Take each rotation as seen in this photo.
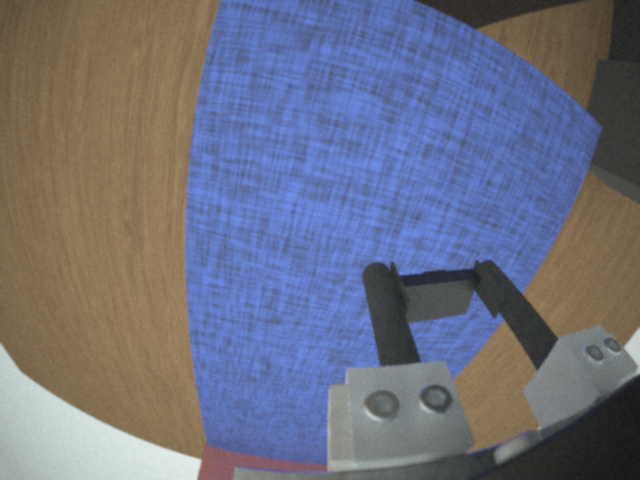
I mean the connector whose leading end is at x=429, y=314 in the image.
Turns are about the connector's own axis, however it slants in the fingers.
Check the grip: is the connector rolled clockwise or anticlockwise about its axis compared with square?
Anticlockwise
